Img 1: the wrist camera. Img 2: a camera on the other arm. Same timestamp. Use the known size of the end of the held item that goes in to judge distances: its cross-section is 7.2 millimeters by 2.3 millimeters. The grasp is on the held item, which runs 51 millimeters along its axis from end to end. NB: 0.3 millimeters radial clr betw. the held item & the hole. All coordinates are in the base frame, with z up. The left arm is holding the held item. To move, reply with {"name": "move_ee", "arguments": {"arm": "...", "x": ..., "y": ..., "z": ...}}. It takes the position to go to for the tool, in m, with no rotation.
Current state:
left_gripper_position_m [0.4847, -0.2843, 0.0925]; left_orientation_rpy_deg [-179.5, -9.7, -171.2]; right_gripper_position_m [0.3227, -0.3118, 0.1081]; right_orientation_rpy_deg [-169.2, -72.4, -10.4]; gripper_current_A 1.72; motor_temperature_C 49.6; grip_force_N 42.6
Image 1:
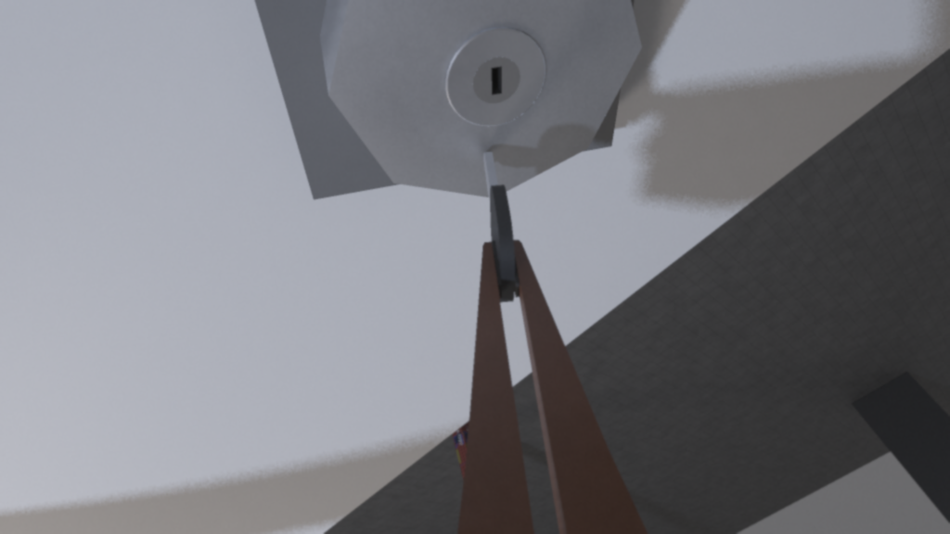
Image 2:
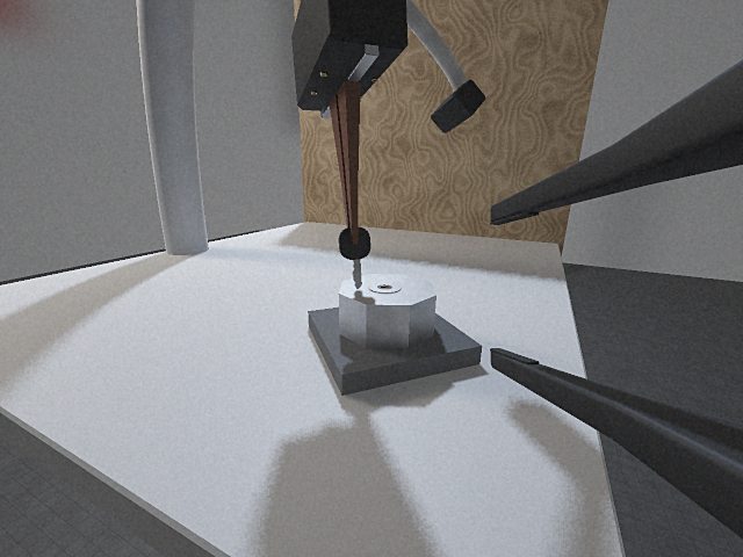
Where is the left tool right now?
[0.4847, -0.2843, 0.0925]
